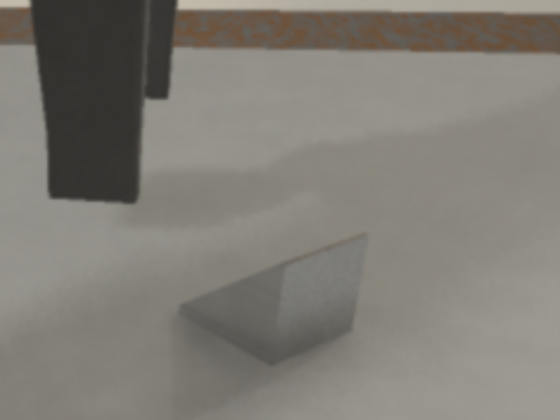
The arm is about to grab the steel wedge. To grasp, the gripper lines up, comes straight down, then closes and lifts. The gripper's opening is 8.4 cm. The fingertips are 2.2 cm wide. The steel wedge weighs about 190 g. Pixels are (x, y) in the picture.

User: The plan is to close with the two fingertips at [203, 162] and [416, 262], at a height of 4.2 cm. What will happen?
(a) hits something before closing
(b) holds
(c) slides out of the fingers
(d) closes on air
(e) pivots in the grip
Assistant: d
